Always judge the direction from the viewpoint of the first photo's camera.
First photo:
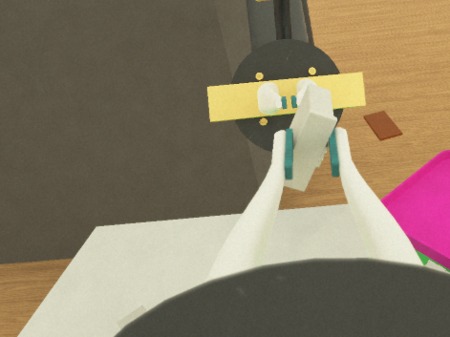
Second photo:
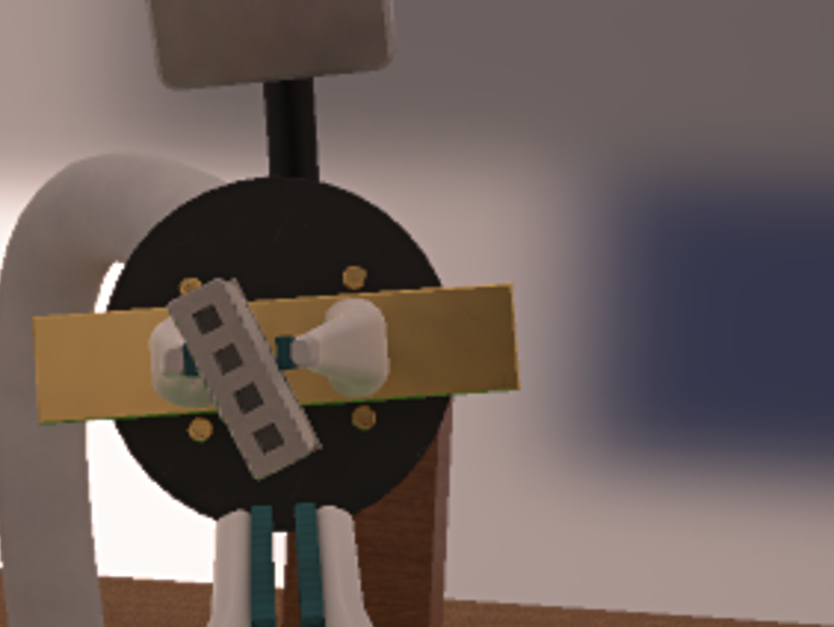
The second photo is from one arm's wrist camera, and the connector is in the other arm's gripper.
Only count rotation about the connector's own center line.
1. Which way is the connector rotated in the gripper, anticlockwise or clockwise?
clockwise

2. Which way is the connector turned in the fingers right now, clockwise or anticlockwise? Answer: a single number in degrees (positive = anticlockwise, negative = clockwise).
-23
